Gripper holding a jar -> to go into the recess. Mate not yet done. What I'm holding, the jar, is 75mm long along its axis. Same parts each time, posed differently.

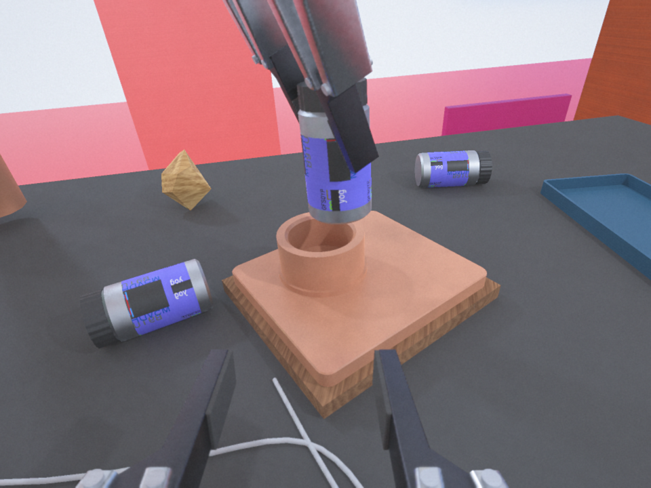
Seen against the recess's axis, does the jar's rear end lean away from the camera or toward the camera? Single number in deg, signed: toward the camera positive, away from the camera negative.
-3
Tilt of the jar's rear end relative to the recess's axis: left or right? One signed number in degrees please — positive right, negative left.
-2
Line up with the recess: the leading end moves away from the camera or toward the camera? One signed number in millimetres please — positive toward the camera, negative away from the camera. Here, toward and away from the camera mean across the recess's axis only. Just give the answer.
-15
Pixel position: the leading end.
[340, 211]
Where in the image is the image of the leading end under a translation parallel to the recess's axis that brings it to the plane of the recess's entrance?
[341, 242]
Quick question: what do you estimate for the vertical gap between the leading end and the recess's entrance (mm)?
23 mm

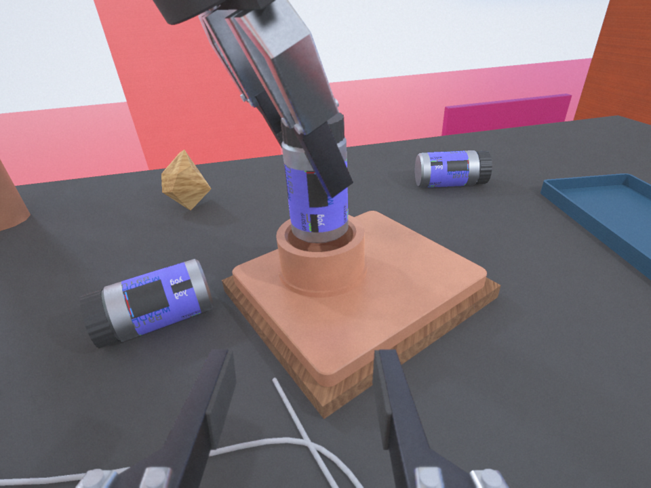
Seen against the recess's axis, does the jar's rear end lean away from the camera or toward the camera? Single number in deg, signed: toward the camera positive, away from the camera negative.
0
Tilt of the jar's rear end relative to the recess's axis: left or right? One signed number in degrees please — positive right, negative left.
0
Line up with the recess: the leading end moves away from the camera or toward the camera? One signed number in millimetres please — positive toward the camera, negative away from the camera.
0
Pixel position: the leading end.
[320, 229]
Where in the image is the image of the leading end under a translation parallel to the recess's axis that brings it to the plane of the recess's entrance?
[320, 231]
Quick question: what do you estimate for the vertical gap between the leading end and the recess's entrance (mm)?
2 mm

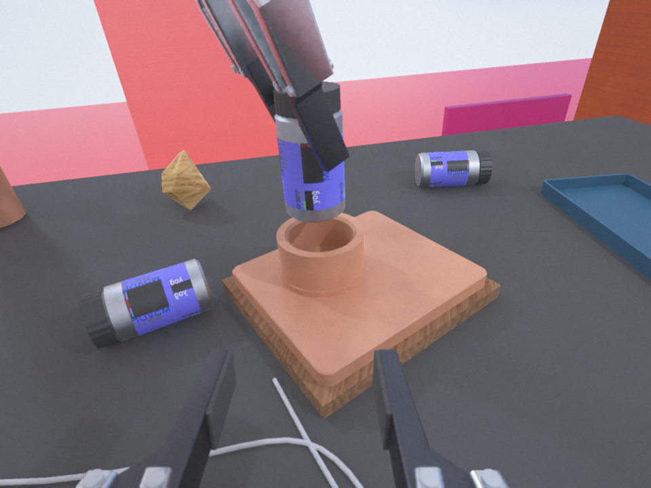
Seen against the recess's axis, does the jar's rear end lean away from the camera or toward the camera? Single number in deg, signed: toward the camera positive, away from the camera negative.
0
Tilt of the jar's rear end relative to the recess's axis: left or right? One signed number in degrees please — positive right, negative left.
0
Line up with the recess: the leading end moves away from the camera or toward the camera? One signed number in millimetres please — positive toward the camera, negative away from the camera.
-2
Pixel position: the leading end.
[315, 209]
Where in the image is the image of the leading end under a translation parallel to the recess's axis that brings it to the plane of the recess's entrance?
[317, 233]
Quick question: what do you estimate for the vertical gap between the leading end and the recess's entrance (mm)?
19 mm

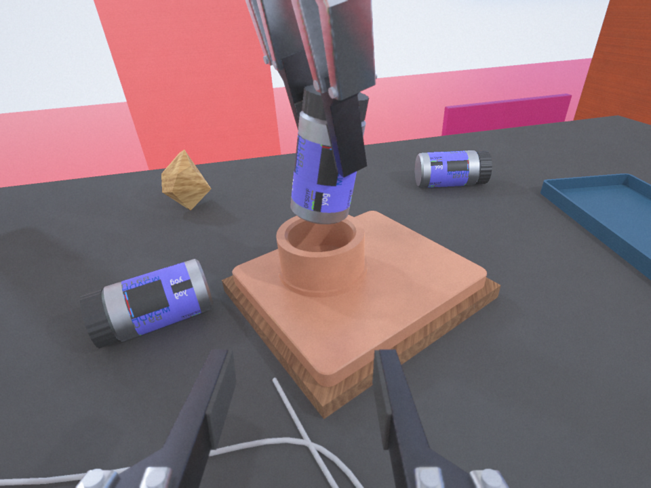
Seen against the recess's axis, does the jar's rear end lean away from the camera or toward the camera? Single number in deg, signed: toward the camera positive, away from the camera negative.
-1
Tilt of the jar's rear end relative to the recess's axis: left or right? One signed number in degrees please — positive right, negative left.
11
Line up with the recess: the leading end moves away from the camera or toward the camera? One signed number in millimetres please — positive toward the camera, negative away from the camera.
0
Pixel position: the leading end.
[319, 211]
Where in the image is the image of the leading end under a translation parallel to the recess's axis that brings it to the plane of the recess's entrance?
[320, 232]
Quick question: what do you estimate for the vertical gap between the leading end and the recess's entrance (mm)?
16 mm

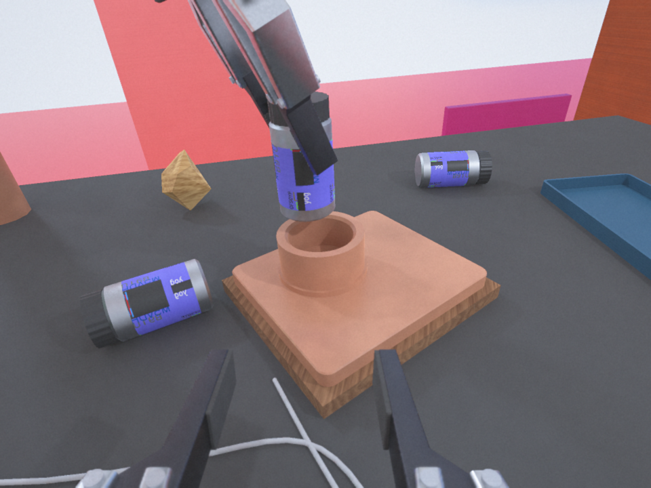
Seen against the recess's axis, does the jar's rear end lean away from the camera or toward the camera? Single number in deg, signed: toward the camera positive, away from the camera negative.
0
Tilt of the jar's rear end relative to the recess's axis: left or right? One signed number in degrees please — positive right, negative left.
0
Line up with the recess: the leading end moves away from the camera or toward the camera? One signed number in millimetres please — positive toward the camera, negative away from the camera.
14
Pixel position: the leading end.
[308, 209]
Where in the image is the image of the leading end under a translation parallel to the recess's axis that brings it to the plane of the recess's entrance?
[309, 222]
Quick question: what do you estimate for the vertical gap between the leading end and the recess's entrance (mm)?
10 mm

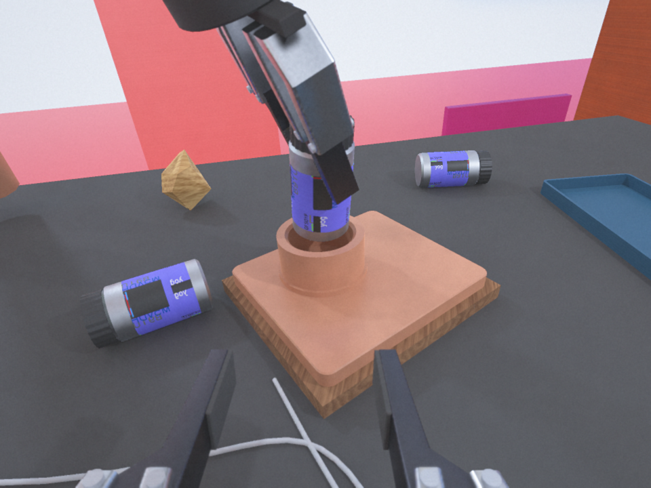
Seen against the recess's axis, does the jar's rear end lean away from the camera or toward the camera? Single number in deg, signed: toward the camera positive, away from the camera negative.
8
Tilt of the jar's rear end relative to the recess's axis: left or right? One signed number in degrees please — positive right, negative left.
4
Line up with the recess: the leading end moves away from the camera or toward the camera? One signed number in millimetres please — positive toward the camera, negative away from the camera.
4
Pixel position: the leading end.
[320, 225]
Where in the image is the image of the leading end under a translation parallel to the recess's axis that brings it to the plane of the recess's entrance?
[321, 228]
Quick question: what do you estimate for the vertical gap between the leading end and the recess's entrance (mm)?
3 mm

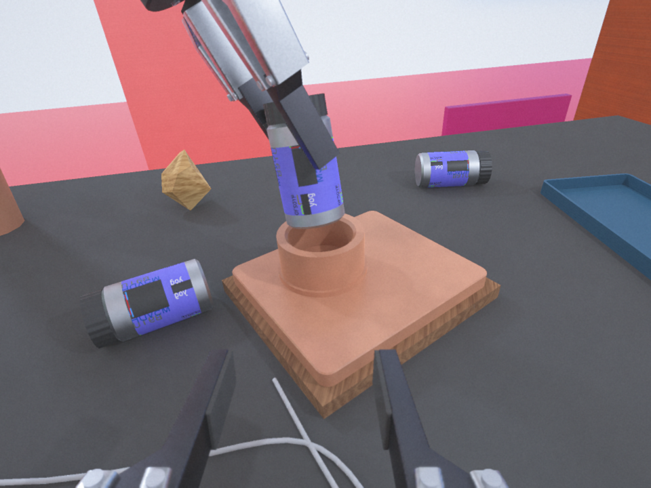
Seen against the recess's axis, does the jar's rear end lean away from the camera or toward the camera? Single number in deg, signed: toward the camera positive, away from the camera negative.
-13
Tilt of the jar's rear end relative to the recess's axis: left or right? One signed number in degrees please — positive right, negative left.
-6
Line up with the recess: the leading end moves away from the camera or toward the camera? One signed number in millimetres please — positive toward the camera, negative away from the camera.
-6
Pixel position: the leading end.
[316, 219]
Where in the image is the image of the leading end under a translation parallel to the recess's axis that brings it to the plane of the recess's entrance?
[317, 236]
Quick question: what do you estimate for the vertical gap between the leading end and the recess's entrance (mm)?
13 mm

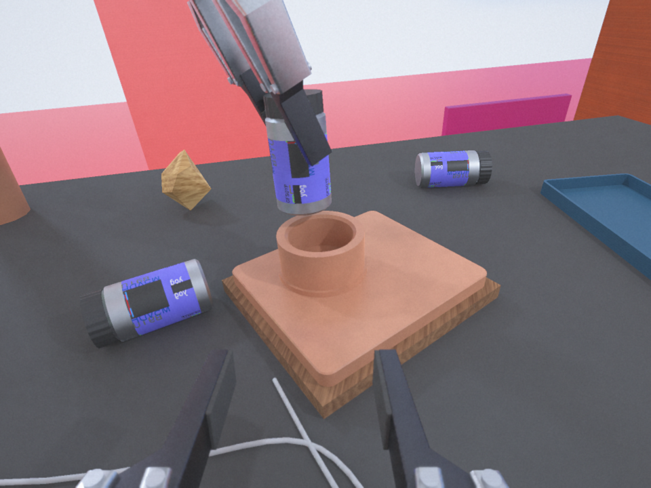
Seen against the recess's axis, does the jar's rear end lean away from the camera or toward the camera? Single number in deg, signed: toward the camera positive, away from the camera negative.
-5
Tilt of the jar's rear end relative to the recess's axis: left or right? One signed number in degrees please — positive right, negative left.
-1
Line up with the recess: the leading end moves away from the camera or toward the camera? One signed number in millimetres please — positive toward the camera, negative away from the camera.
19
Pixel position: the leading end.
[304, 205]
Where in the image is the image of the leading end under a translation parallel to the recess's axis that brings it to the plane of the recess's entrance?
[306, 219]
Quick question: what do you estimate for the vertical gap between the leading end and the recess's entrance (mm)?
11 mm
